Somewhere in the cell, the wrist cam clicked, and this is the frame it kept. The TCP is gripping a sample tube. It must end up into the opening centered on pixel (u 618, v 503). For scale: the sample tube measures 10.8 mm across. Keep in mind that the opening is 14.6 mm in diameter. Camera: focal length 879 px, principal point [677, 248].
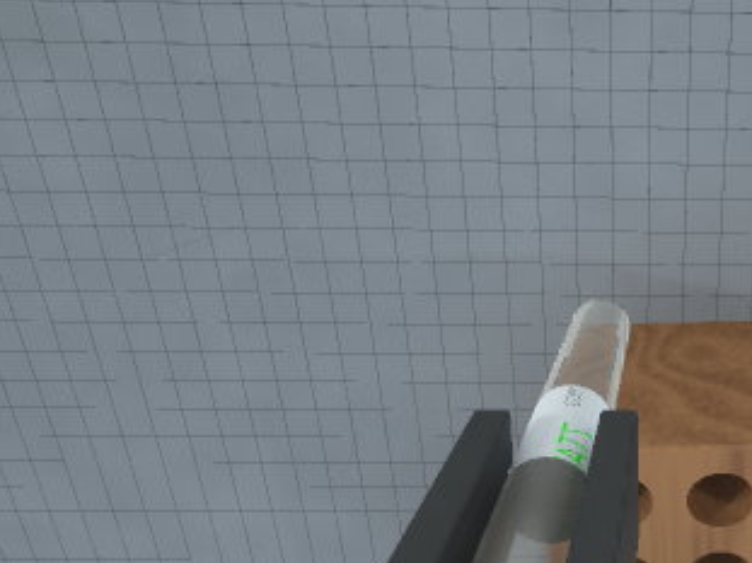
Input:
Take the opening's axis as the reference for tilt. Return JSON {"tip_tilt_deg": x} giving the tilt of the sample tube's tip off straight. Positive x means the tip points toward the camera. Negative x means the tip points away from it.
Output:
{"tip_tilt_deg": -12}
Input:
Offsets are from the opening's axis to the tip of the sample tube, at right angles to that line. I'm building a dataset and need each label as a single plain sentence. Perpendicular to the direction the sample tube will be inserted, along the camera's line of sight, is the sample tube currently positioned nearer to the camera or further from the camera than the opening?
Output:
It is positioned nearer to the camera.
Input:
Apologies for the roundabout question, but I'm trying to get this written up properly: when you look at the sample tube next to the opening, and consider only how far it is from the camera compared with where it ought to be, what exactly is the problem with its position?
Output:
It's too close to the camera
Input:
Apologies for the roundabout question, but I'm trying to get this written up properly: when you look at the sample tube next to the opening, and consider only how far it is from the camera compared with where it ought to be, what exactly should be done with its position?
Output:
Move it farther from the camera
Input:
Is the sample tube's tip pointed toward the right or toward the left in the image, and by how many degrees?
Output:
Toward the right, 3°
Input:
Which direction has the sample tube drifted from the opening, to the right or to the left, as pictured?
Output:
It has drifted to the left.
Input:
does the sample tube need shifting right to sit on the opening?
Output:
yes
